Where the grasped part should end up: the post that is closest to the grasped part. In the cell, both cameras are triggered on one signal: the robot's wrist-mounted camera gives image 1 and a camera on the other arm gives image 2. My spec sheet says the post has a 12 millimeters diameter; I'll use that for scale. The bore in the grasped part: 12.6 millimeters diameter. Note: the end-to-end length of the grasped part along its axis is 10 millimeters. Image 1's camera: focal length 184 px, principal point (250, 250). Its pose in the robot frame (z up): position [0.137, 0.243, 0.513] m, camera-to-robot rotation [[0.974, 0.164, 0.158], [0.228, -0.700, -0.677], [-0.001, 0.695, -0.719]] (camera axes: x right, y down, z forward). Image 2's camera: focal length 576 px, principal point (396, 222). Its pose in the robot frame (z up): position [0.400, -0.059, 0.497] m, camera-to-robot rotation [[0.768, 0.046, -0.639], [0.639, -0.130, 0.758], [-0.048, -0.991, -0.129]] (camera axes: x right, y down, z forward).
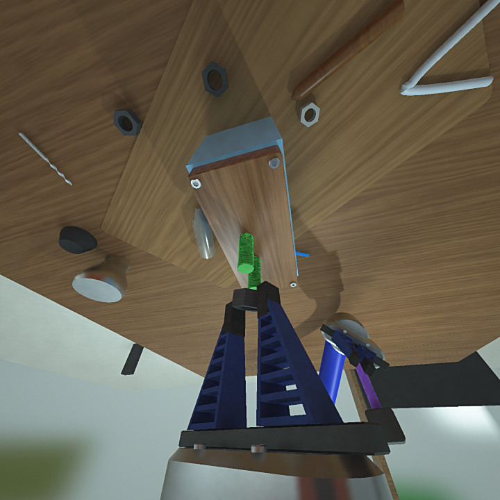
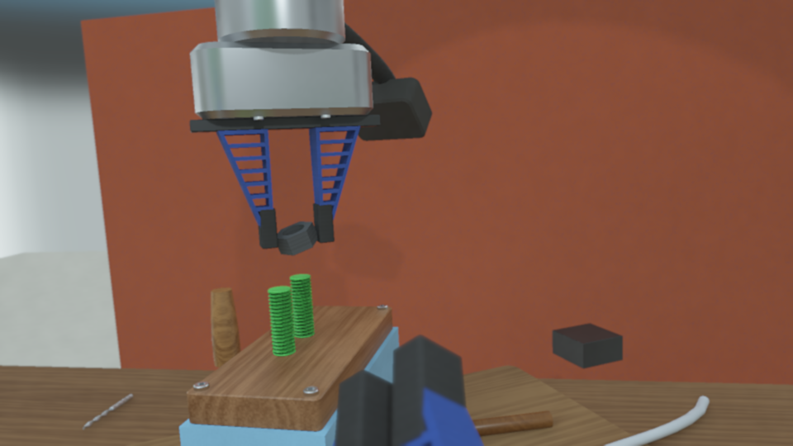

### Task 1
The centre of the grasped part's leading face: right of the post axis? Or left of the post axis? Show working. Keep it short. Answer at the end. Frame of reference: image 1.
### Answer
Leading end at (250, 292), post at (245, 268)
Gap along the axis ≈ 17.5 mm
Pushed straight on, it lands at (250, 271)
Its miss has a component of 5.0 px right
Scale that way ≈ 1.41 px/mm
Offset = 5.0 / 1.41 = 3.5 mm
=> right
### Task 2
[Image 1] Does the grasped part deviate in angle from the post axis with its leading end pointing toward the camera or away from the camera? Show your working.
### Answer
If it were straight, the grasped part would be seen about 57° from end-on
It's seen about 77° from end-on
Its tail end leans 77 - 57 = 20° away from the camera, so its leading end points toward the camera
=> toward
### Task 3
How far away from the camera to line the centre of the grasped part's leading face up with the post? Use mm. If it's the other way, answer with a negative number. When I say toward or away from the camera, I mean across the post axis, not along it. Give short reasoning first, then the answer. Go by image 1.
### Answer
Image 1: leading end at (250, 292), post at (245, 268)
Image 2: leading end at (300, 246), post at (300, 276)
Let g be the gap along the axis, d the offset away from image 1's camera, and s the offset to the right in image 1
s ≈ 3.6 mm
In image 1 it looks 15.2 mm out along the axis: 0.77 g + 0.64 d - 0.01 s = 15.2
In image 2 it looks 16.2 mm out along the axis: 0.98 g - 0.17 d - 0.13 s = 16.2
Solving: g = 17.5 mm, d = 2.8 mm
=> -2.8
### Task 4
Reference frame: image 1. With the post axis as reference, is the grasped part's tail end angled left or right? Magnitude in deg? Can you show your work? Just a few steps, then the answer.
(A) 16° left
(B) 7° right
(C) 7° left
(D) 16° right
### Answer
Leading end at (250, 292)
10 mm back along its center line: (248, 308)
If it were straight, that would be at (250, 306)
The difference has a component of 1.9 px left
At about 1.62 px/mm, that's 1.9 / 1.62 = 1.2 mm
Its tail end leans asin(1.2 / 10) = 7° that way, so its leading end points right
=> C
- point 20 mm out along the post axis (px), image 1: (245, 293)
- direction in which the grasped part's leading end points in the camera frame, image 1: [0.12, -0.89, 0.44]
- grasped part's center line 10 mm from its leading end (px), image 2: (293, 230)
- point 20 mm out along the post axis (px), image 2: (297, 240)
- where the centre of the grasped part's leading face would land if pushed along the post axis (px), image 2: (302, 277)
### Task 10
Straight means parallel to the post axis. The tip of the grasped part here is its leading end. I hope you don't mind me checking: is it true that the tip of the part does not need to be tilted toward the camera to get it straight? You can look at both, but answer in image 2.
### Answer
No
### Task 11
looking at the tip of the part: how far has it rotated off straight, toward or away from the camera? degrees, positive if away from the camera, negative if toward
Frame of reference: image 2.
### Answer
+12°
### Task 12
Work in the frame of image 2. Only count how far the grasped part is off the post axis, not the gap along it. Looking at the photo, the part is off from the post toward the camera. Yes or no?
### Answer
Yes
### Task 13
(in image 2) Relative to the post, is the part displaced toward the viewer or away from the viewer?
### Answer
Toward the viewer
